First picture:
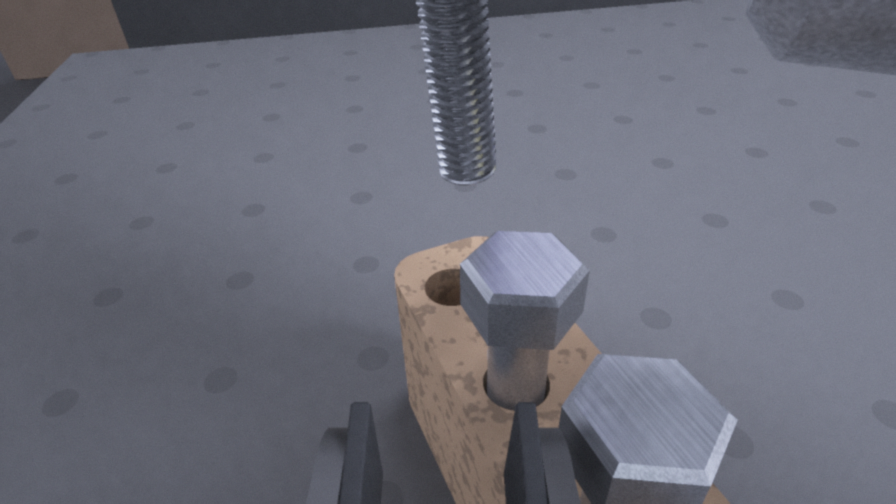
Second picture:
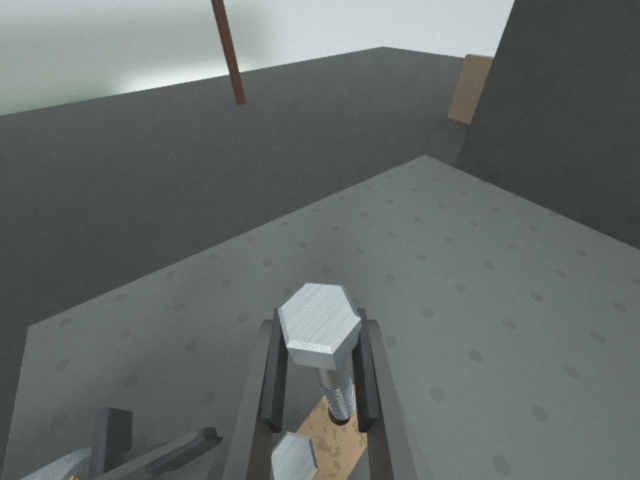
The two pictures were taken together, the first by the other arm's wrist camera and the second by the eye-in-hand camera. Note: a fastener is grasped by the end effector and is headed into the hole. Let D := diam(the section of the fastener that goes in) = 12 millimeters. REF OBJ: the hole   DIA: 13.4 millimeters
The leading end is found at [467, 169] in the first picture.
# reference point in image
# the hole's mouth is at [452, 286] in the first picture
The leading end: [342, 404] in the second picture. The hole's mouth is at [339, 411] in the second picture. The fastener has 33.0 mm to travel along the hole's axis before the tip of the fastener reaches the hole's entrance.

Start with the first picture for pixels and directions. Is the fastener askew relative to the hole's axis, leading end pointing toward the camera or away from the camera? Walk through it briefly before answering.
If it were straight, the fastener would be seen about 59° from end-on
It's seen about 55° from end-on
Its top leans 59 - 55 = 4° toward the camera, so its leading end points away from the camera
Final answer: away

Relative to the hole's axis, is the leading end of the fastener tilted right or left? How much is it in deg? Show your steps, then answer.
Leading end at [467, 169]
30 mm back along its center line: [454, 22]
If it were straight, that would be at [466, 16]
The difference has a component of 12.2 px left
At about 5.91 px/mm, that's 12.2 / 5.91 = 2.1 mm
Its top leans asin(2.1 / 30) = 4° that way, so its leading end points right
Final answer: right, 4°

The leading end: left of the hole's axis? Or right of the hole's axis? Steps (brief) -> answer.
Leading end at [467, 169], hole at [452, 286]
Gap along the axis ≈ 33.0 mm
Pushed straight in, it lands at [469, 289]
Its miss has a component of 17.1 px right
Scale that way ≈ 4.16 px/mm
Offset = 17.1 / 4.16 = 4.1 mm
Final answer: right

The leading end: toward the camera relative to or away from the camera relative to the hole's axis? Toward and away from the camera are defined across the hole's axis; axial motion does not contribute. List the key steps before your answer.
Leading end at [467, 169], hole at [452, 286]
Gap along the axis ≈ 33.0 mm
Pushed straight in, it lands at [469, 289]
Its miss has a component of 3.4 px toward the camera
Scale that way ≈ 2.81 px/mm
Offset = 3.4 / 2.81 = 1.2 mm
Final answer: toward
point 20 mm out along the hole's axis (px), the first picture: [449, 219]
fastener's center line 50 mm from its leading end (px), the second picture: [330, 360]
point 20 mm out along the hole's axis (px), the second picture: [340, 401]
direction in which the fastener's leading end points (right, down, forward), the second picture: [0.14, 0.73, 0.67]
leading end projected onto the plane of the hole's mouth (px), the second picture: [341, 420]
